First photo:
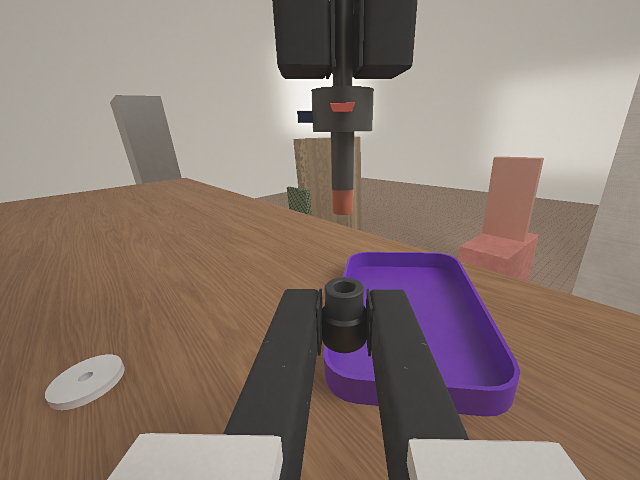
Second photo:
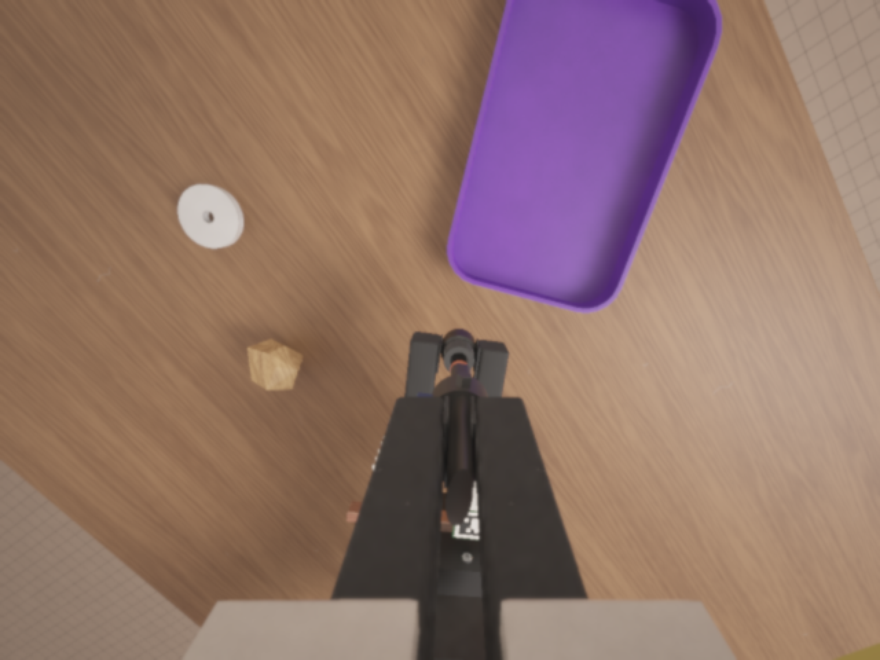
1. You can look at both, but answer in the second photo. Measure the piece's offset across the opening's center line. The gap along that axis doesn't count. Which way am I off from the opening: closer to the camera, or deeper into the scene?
Closer to the camera.
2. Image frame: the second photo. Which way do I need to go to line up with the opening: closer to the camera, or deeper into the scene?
Deeper into the scene.
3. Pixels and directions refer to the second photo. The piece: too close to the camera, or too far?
Too close
